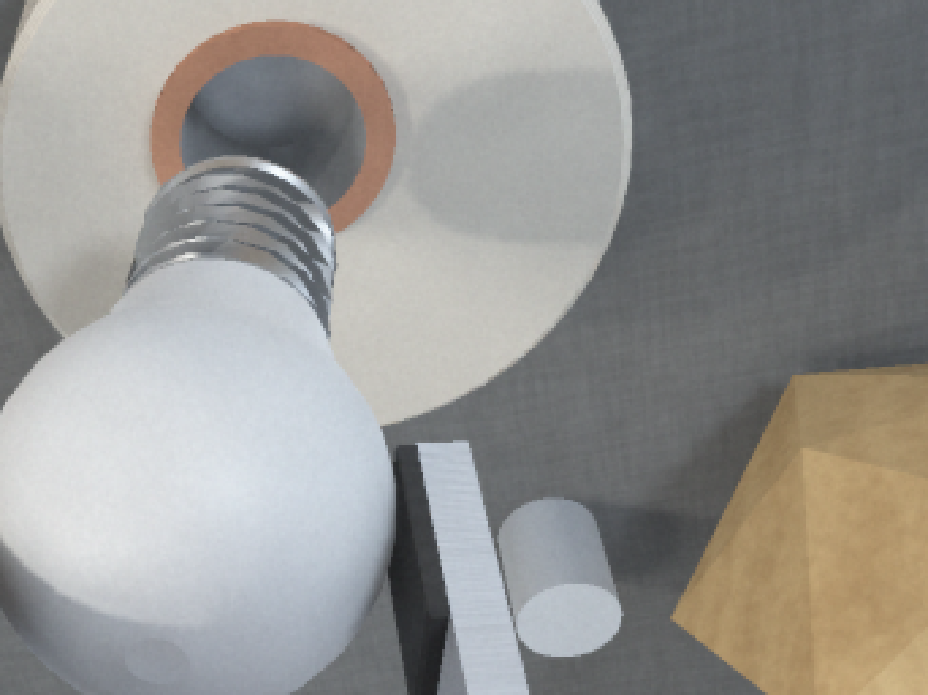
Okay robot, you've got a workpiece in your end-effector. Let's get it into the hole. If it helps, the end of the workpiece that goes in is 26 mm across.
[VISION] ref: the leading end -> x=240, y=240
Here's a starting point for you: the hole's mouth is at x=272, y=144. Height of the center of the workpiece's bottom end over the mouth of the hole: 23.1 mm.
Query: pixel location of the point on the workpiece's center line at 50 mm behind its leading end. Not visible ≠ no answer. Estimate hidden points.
x=191, y=487
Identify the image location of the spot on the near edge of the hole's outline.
x=271, y=55
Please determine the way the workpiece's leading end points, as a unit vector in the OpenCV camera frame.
[0.13, -0.64, 0.76]
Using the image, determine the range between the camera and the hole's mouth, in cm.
20.9 cm
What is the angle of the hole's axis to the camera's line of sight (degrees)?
26°
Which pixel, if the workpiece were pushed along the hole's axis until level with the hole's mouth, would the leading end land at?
x=240, y=159
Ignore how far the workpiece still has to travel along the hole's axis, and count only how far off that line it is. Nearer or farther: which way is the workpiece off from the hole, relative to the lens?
Farther
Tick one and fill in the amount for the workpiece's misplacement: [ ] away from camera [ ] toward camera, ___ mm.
Away from camera, 2.1 mm
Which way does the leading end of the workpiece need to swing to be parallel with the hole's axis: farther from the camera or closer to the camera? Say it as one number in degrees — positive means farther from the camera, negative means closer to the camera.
1
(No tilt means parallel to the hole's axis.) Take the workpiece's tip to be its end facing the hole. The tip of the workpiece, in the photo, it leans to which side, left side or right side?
right
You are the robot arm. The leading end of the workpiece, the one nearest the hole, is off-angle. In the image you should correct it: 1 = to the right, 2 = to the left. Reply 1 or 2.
2
